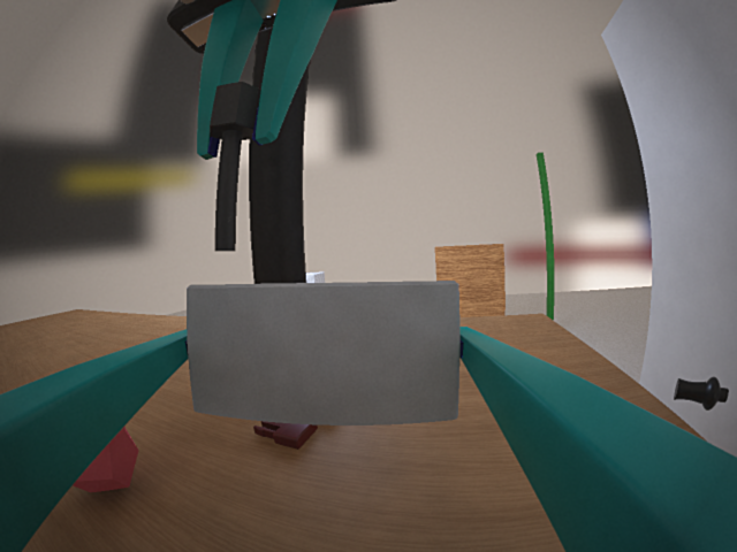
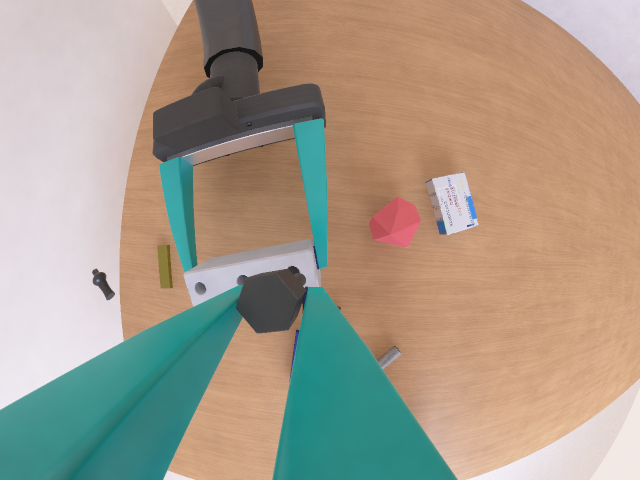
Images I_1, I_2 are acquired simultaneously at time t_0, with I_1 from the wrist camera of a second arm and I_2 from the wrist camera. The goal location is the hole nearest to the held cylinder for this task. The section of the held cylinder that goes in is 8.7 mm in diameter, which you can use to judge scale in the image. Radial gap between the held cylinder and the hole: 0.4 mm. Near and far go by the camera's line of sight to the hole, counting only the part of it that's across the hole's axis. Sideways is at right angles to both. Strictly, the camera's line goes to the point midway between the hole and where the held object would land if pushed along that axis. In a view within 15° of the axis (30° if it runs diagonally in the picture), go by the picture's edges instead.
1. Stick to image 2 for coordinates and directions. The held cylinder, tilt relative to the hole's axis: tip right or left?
Right

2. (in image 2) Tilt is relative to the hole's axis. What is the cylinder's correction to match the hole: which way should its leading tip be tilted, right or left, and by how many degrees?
Left, 8 degrees

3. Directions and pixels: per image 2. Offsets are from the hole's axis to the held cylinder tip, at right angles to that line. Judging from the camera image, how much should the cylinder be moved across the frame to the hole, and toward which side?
5.2 mm toward the left

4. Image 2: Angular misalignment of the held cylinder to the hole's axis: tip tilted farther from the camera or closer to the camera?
Farther

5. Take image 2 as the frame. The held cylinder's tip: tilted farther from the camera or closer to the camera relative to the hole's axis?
Farther
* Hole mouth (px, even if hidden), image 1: (234, 286)
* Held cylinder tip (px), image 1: (225, 251)
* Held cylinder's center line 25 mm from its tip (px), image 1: (227, 189)
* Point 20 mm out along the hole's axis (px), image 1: (236, 236)
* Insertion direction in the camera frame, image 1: [0.02, 1.00, -0.08]
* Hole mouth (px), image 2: (292, 273)
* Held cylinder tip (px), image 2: (299, 280)
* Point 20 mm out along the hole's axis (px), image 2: (288, 282)
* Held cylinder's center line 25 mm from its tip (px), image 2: (290, 286)
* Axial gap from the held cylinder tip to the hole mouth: 14.4 mm
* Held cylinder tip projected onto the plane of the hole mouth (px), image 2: (300, 273)
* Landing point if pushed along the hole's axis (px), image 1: (224, 286)
